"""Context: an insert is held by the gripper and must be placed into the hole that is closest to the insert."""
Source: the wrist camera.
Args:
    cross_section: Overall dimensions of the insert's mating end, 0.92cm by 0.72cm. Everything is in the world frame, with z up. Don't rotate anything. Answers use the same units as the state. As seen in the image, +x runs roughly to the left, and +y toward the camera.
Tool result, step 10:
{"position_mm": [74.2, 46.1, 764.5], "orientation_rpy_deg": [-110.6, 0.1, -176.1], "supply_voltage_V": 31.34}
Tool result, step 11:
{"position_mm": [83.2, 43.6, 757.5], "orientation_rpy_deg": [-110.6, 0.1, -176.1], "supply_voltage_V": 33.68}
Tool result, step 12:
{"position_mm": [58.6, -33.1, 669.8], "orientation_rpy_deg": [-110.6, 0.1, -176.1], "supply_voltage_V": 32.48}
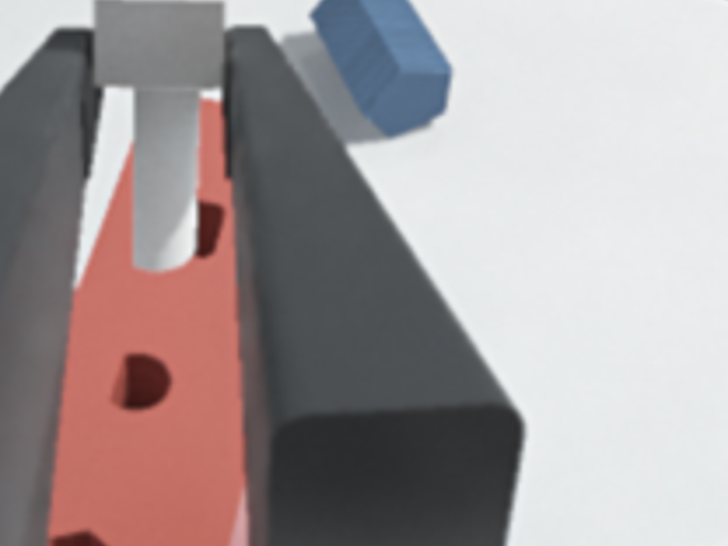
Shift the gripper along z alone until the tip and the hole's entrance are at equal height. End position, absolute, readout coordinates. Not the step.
[58.6, -33.1, 636.4]
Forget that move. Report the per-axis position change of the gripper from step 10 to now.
[-15.6, -79.2, -94.7]
